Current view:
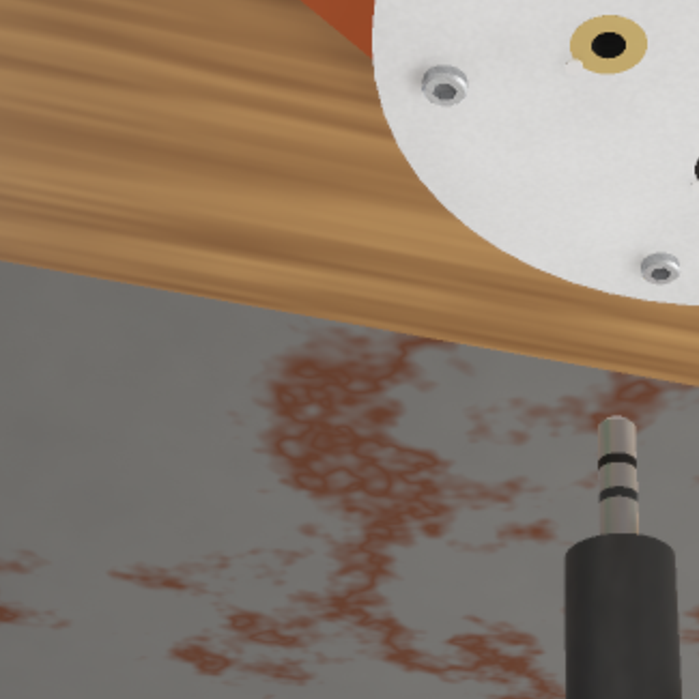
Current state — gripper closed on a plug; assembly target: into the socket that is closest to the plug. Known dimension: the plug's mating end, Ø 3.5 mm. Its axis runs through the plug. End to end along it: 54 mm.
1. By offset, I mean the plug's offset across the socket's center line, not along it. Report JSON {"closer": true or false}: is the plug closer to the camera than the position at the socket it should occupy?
{"closer": false}
